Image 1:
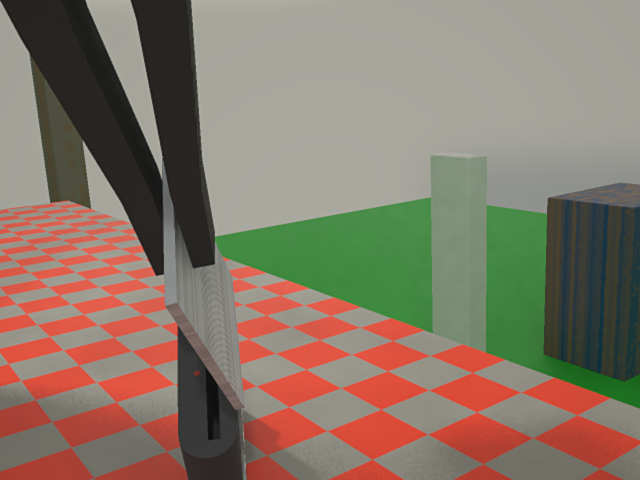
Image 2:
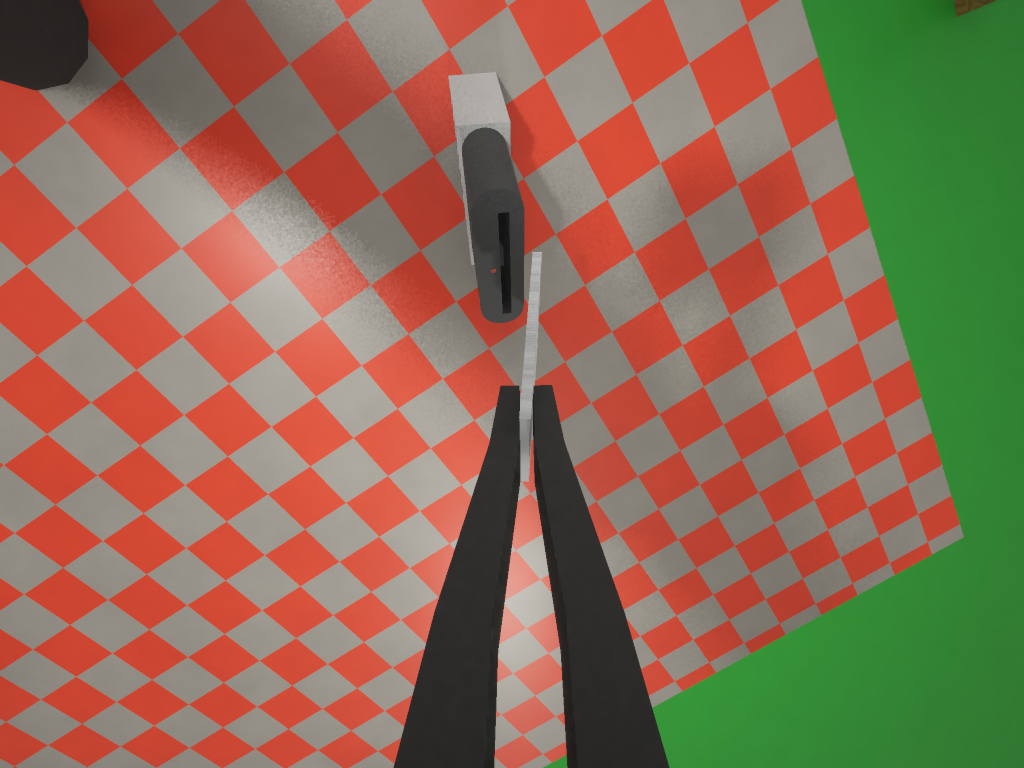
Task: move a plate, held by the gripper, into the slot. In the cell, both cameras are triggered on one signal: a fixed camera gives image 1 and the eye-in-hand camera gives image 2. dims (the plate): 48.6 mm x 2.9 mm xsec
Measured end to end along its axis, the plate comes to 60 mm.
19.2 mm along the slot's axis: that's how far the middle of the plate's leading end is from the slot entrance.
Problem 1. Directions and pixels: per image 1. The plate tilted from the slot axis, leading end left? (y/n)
no

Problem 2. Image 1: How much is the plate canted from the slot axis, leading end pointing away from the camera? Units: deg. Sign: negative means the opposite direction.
3.5

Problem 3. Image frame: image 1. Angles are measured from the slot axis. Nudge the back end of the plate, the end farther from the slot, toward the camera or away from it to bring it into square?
Away from it

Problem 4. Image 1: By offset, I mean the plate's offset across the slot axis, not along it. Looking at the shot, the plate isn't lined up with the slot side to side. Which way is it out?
Right

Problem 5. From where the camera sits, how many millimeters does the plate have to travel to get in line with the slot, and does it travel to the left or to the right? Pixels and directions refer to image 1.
8 mm, to the left
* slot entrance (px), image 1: (211, 372)
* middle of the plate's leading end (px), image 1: (233, 339)
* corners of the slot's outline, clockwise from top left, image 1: (203, 314), (214, 313), (220, 438), (208, 440)
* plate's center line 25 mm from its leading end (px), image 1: (210, 297)
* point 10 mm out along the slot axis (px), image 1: (209, 355)
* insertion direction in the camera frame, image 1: [-0.05, 0.68, 0.73]
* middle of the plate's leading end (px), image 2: (535, 302)
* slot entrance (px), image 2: (505, 268)
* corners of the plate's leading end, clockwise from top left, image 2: (532, 251), (541, 251), (537, 341), (530, 341)
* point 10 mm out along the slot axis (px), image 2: (509, 286)
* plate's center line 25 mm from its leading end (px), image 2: (531, 358)
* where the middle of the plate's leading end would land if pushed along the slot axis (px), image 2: (527, 268)
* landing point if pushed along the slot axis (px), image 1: (236, 371)

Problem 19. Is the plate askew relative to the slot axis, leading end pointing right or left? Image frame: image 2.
right

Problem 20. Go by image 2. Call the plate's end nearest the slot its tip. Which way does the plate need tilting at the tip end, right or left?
Left
